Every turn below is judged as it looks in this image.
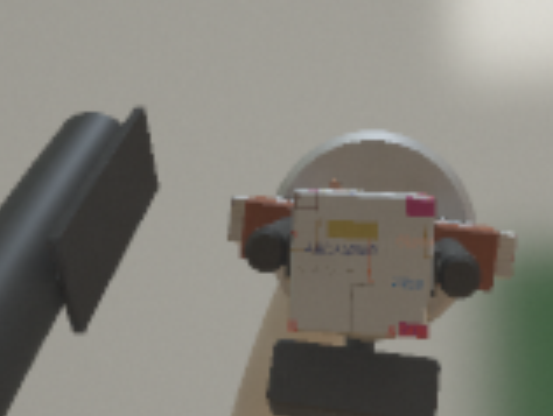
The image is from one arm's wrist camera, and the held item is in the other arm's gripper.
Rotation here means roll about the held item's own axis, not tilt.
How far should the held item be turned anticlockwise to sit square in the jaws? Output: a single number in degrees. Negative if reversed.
-4

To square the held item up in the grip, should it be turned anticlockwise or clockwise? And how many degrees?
Clockwise, 4 deg
